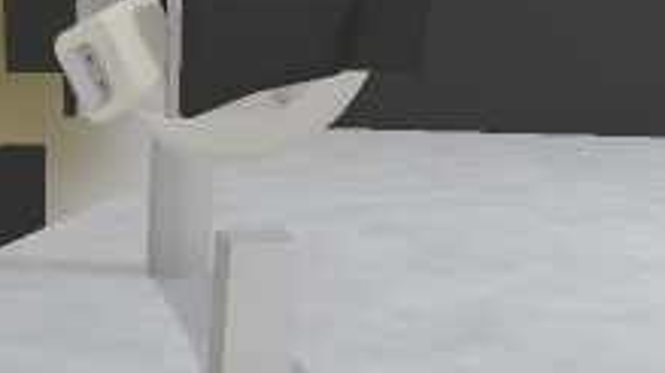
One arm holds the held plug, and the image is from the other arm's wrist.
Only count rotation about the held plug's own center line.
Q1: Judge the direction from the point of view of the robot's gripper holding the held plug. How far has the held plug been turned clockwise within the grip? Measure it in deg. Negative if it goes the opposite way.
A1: +26
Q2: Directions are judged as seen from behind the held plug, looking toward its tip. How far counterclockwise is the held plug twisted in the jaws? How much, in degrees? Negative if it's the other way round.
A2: -26
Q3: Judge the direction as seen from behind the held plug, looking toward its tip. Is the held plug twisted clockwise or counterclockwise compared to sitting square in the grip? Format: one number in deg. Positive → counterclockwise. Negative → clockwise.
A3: -26
